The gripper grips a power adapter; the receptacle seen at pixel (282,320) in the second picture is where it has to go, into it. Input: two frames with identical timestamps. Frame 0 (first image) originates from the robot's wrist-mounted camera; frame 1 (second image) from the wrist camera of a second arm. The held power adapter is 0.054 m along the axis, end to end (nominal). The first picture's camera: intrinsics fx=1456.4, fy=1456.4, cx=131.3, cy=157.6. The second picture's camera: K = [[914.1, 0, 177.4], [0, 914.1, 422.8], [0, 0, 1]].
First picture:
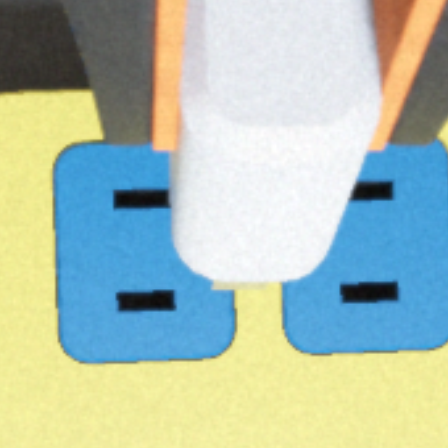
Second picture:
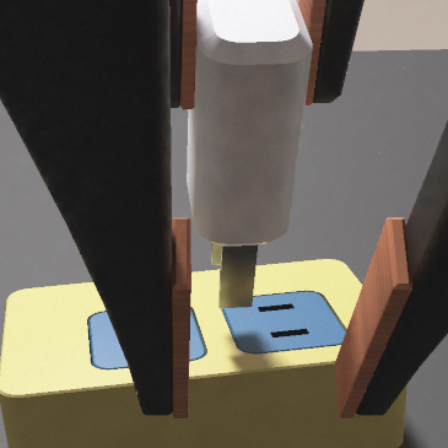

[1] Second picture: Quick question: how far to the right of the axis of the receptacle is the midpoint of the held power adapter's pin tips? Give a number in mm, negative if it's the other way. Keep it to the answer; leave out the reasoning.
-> -10.1
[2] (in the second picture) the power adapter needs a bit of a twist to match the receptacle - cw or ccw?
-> ccw
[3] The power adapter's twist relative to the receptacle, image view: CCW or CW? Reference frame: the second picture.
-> CW
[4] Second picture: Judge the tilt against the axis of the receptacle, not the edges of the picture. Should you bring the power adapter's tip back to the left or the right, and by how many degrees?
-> The right, 5°
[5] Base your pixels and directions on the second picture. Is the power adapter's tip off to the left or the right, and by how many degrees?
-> The left, 5°
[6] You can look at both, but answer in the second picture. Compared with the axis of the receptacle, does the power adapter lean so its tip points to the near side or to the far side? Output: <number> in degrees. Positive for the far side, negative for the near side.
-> 19
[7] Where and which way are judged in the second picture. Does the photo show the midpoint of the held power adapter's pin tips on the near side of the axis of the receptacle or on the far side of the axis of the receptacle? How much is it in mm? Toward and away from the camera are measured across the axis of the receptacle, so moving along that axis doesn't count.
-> Near side, 3.6 mm
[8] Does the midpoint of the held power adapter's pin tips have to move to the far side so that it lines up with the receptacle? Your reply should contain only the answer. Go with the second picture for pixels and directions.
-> Yes
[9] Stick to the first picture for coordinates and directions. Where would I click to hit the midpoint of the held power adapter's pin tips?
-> [237, 233]
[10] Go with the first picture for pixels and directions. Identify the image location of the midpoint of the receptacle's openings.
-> [144, 249]
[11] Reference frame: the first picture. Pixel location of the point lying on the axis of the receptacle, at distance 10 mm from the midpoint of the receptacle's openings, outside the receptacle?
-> [148, 250]
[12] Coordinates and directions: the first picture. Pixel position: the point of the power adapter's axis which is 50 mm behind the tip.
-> [275, 39]
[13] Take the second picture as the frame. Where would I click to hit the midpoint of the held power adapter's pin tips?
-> [230, 284]
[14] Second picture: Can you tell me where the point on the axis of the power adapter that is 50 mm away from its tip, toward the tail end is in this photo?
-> [249, 33]
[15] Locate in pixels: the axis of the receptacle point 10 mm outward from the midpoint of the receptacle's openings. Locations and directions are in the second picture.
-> [282, 273]
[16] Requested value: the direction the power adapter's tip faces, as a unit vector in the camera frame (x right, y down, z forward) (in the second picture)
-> [-0.01, 0.65, 0.76]
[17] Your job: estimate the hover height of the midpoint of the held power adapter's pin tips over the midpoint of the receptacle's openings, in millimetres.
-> 9.5 mm
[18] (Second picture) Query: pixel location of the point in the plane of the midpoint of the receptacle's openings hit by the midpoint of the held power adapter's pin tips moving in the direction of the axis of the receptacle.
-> [232, 328]
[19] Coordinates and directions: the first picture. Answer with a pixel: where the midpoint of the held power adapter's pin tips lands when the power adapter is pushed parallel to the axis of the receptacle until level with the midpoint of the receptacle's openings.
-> [228, 233]
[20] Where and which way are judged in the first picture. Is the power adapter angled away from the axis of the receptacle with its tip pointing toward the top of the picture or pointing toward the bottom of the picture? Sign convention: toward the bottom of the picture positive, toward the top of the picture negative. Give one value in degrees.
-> 19
